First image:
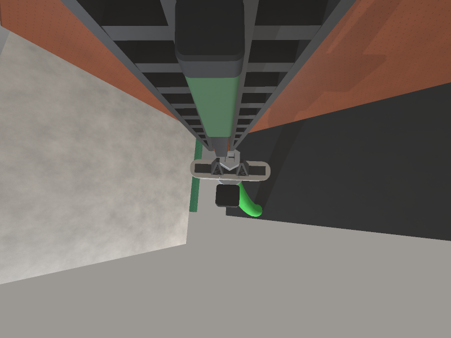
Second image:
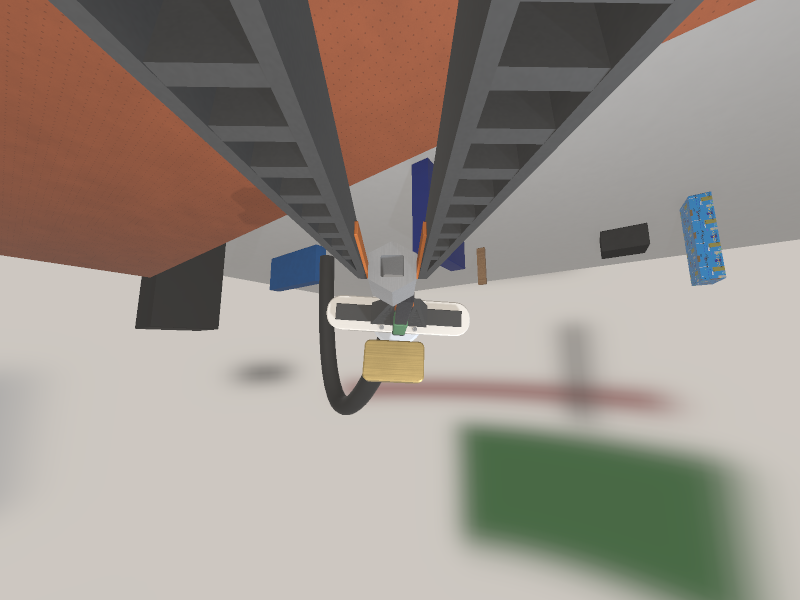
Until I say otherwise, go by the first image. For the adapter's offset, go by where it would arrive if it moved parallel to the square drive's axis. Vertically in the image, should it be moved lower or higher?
Higher
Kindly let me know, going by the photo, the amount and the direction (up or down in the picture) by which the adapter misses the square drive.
Down, 1.9 mm
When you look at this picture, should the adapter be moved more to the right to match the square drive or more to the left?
left
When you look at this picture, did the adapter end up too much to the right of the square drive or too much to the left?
right
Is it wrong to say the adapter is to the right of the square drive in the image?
No
